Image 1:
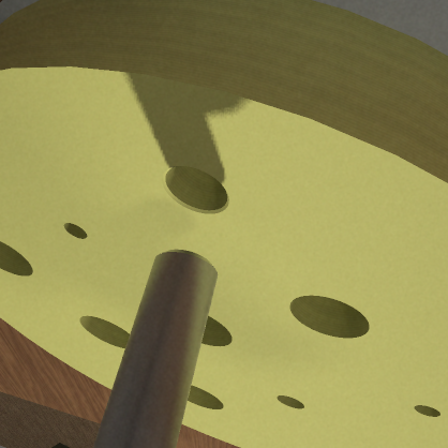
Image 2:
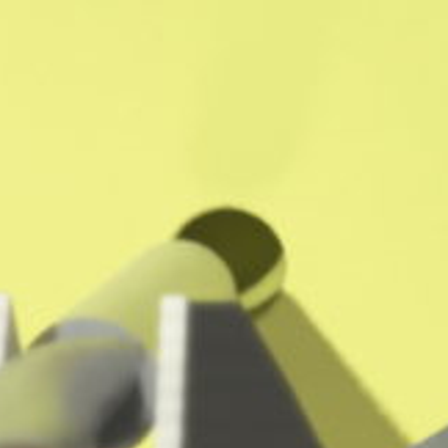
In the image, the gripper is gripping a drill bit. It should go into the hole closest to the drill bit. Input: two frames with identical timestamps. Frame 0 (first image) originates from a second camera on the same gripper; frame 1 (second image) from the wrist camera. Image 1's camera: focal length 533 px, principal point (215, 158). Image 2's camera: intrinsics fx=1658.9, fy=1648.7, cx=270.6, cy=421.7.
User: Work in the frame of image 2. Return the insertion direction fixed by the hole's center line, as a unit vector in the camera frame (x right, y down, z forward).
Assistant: [-0.01, -0.27, 0.96]
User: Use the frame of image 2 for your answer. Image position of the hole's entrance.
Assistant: (227, 267)
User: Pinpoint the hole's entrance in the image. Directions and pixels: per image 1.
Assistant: (195, 190)
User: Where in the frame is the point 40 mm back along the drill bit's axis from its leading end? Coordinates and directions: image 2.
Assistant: (72, 407)
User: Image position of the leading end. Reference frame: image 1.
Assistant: (187, 262)
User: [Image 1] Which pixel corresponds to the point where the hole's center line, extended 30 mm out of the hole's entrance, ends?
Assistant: (116, 352)
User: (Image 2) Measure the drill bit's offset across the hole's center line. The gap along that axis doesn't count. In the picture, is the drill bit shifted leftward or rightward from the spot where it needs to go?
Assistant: It's shifted leftward.
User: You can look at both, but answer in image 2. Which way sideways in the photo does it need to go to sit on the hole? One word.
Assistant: right
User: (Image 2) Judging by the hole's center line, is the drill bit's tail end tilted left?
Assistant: Yes
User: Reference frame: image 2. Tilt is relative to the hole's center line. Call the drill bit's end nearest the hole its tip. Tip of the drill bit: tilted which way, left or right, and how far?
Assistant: 7.7° to the right
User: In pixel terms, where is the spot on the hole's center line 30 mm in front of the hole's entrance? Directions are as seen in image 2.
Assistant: (220, 334)
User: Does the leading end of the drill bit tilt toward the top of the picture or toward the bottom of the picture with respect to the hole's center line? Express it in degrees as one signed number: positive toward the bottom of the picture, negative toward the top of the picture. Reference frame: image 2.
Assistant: 0.4
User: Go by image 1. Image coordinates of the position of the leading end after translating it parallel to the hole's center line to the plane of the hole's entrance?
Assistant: (215, 201)
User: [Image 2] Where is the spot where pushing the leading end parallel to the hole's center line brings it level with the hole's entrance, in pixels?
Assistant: (187, 270)
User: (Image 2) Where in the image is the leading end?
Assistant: (180, 295)
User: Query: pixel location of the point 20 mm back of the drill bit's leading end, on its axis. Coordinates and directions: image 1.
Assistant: (150, 392)
